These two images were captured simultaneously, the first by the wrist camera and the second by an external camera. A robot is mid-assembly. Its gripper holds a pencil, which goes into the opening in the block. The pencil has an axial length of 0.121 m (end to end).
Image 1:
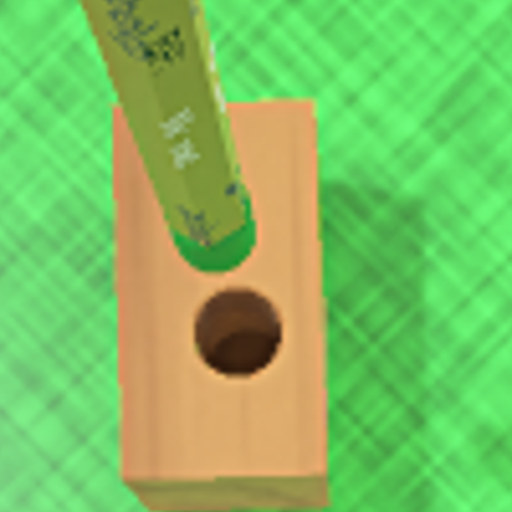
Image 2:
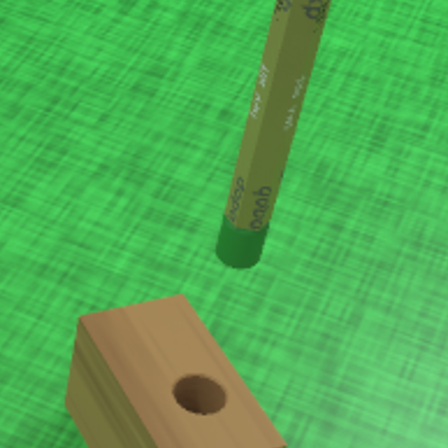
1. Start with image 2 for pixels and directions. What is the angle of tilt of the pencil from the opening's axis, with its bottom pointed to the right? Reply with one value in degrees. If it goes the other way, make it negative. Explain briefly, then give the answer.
Bottom at (236, 256)
50 mm back along its center line: (284, 72)
If it were straight, that would be at (286, 71)
The difference has a component of 1.2 px to the left
At about 4.89 px/mm, that's 1.2 / 4.89 = 0.2 mm
Its upper end leans asin(0.2 / 50) = 0° that way
So: 0
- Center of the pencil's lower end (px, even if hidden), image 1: (215, 235)
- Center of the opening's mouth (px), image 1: (237, 331)
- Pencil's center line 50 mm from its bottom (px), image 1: (166, 74)
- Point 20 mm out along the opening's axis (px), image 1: (226, 295)
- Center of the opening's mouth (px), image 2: (200, 393)
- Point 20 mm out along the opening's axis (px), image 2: (215, 337)
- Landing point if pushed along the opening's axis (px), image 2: (201, 391)
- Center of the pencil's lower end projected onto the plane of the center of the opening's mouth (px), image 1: (241, 326)
